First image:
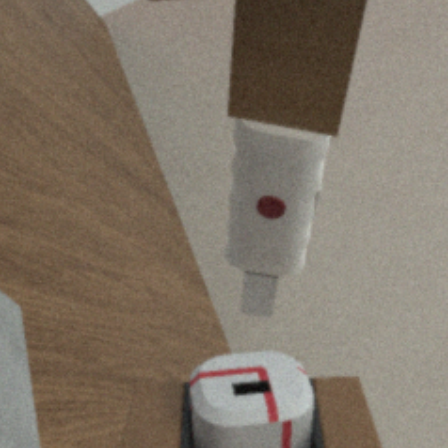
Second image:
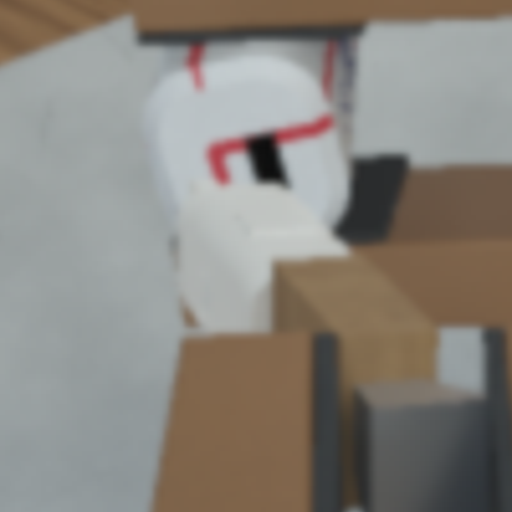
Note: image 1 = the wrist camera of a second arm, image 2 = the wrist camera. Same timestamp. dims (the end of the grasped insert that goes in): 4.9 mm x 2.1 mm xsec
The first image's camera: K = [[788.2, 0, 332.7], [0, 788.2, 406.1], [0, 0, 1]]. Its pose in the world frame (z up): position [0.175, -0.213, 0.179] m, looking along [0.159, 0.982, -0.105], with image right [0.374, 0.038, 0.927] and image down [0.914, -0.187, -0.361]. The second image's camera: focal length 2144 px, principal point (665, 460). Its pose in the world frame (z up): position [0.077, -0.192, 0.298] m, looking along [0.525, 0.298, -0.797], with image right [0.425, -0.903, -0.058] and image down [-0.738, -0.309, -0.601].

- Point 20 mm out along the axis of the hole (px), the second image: (252, 246)
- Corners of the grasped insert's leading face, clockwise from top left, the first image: (244, 305), (269, 309), (268, 318), (243, 314)

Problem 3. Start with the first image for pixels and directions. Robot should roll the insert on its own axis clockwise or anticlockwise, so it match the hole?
anticlockwise

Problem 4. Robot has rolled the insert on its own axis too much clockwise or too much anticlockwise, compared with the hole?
clockwise

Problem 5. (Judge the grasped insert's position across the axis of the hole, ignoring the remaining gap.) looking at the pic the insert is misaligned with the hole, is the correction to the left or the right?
to the left

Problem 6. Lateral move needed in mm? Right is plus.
-0.8 mm
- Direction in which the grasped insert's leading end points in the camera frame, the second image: [-0.41, -0.36, 0.84]
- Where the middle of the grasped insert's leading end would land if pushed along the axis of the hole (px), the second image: (209, 158)
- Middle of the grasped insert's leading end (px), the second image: (199, 202)

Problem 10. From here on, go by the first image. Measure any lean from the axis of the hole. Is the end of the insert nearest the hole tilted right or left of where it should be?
left

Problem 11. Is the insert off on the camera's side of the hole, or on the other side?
the other side

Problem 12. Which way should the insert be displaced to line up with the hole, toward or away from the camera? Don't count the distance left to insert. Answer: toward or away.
toward
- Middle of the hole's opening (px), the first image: (251, 387)
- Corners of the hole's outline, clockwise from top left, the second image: (244, 139), (273, 133), (289, 187), (260, 193)
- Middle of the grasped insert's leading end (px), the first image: (256, 311)
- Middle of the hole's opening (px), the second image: (266, 163)
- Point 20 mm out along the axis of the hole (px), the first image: (251, 280)
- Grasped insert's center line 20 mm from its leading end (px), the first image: (269, 221)

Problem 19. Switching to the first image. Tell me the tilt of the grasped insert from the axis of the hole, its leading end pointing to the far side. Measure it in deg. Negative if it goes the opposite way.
+18

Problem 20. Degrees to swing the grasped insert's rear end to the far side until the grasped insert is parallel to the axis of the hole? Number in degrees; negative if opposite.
+18
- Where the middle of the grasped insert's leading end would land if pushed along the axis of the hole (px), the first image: (256, 367)
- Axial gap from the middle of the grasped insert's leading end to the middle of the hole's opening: 11.0 mm

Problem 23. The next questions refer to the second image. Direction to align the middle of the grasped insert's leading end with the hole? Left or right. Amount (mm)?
Right, 5.3 mm

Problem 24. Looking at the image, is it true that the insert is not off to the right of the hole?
Yes
